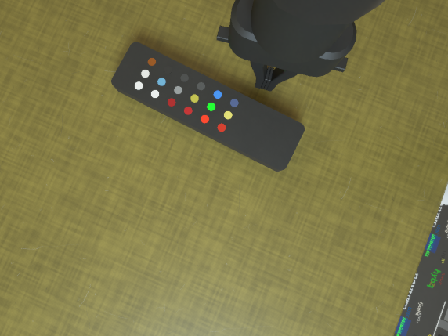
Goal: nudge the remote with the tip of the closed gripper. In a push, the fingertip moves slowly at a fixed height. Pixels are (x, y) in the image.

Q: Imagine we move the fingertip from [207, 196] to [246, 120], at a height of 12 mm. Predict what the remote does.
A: It slides, and turns counterclockwise by about 20° (seen from above).
